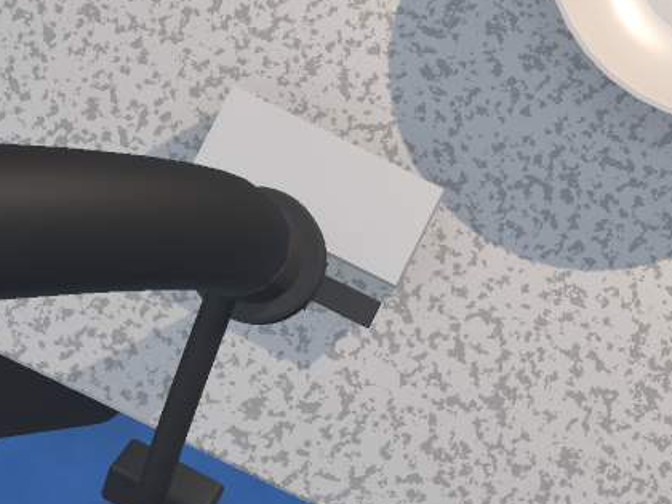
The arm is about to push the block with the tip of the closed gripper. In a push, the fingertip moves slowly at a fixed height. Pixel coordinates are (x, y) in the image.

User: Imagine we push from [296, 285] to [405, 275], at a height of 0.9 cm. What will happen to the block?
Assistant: It slides, and turns counterclockwise by about 10° (seen from above).
